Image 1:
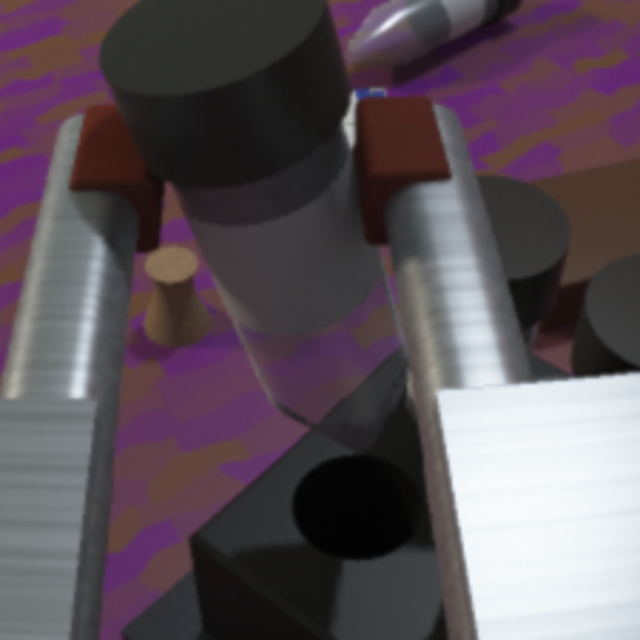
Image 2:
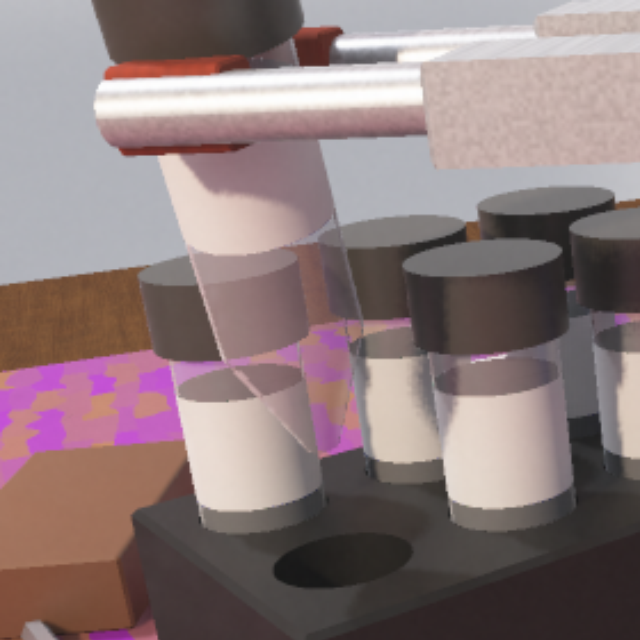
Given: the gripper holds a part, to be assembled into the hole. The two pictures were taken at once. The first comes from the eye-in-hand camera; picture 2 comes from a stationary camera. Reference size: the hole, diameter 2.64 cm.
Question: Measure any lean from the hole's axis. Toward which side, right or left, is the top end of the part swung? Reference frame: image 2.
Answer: left
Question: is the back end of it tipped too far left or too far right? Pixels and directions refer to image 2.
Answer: left
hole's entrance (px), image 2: (343, 559)
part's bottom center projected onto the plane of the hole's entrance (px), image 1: (355, 505)
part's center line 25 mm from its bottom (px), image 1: (330, 355)
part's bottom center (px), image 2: (322, 443)
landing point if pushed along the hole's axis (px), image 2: (342, 560)
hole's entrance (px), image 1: (357, 505)
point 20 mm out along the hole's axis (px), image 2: (326, 461)
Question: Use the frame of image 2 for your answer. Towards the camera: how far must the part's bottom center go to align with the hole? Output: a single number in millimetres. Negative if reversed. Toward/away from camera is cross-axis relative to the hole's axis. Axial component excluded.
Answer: -0.3
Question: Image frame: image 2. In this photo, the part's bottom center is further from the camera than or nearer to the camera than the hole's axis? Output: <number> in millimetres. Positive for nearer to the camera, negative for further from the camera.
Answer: +0.3
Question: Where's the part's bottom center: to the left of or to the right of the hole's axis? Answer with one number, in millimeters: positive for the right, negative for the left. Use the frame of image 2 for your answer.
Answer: -0.2
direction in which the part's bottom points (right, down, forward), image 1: [0.27, 0.80, 0.54]
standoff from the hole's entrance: 23.5 mm
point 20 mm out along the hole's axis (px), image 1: (362, 448)
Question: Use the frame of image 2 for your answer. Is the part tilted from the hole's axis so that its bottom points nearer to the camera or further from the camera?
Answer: further
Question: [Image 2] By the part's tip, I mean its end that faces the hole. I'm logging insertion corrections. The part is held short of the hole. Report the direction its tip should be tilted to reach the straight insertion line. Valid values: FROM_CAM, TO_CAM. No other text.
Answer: TO_CAM
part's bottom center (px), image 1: (361, 437)
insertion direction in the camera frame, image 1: [0.02, 0.84, 0.54]
